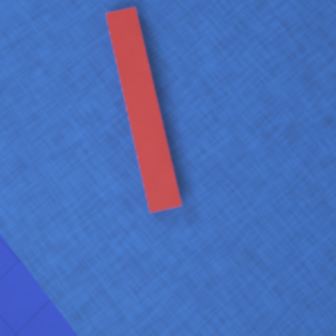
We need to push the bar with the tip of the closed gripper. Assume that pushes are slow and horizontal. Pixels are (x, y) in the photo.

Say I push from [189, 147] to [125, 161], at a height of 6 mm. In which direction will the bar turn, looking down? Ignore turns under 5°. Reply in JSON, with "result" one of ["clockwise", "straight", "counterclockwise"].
{"result": "clockwise"}
